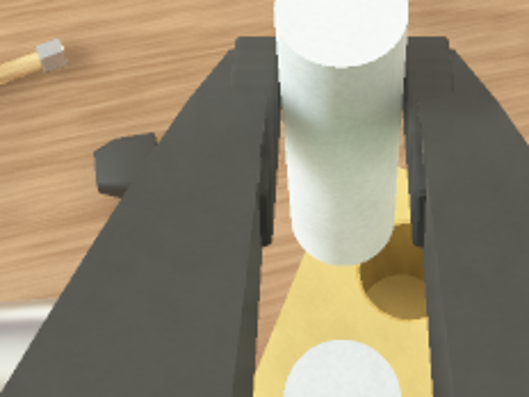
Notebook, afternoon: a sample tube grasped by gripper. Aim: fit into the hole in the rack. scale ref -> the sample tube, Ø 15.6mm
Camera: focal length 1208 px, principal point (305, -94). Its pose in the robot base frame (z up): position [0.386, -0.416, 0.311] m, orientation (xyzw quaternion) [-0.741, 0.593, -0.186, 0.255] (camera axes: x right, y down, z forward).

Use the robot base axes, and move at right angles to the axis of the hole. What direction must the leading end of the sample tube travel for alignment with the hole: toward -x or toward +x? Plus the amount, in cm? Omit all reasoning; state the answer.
0.3 cm +x
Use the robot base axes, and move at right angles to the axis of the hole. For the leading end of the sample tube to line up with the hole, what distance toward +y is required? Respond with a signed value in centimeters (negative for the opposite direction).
-1.1
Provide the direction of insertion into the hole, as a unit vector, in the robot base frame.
[0.00, 0.00, -1.00]
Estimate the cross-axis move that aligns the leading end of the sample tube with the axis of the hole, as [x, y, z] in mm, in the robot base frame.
[2.8, -10.5, 0.0]
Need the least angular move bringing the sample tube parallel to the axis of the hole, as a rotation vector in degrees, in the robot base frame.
[1, -2, 0]
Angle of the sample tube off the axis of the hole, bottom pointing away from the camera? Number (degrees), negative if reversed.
-3
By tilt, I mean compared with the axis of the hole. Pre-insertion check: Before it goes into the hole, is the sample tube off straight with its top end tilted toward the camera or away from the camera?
Its top end is tilted 3° away from the camera.
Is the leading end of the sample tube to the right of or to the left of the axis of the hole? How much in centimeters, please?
1.1 cm left
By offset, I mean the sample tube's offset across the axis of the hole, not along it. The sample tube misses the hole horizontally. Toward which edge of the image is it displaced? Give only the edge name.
left
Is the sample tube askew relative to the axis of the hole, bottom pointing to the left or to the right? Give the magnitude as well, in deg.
0°
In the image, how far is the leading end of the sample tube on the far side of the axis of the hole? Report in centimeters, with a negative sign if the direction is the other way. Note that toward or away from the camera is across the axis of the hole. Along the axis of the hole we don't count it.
-0.1
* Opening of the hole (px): (408, 269)
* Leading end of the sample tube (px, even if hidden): (342, 219)
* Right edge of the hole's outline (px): (458, 273)
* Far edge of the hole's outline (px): (410, 222)
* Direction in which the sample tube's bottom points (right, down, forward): [0.03, 0.63, 0.77]
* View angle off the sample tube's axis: 25°
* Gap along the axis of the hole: 2.2 cm
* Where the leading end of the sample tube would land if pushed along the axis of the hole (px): (343, 271)
